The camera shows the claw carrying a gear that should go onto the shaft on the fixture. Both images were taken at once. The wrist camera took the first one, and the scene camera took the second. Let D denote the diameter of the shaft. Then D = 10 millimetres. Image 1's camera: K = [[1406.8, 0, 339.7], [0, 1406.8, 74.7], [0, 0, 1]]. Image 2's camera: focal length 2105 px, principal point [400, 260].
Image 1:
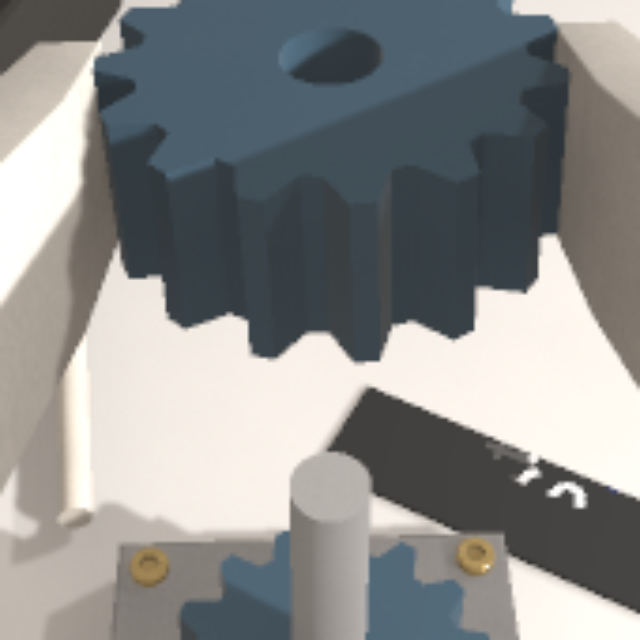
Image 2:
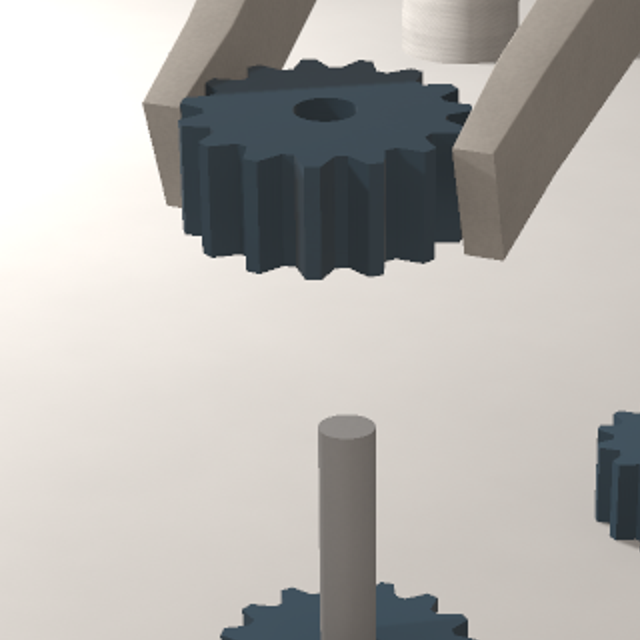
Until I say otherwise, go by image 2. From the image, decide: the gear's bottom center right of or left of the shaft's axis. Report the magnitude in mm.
3.1 mm left
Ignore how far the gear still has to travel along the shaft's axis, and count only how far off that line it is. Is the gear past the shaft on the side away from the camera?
No
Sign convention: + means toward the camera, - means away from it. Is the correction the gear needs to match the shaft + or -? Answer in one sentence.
The correction is -.
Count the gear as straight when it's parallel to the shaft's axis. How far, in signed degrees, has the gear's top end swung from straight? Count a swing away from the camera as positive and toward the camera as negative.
-5°
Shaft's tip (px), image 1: [330, 486]
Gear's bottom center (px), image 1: [336, 204]
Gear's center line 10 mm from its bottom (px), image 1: [333, 128]
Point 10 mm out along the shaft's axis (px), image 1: [330, 434]
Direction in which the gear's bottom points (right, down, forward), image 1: [0.03, 0.83, 0.55]
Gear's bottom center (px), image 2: [326, 217]
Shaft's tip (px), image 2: [346, 426]
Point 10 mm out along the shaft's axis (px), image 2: [346, 373]
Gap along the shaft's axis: 40.7 mm
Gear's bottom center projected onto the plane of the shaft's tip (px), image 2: [328, 441]
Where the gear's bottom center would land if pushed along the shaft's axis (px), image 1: [334, 440]
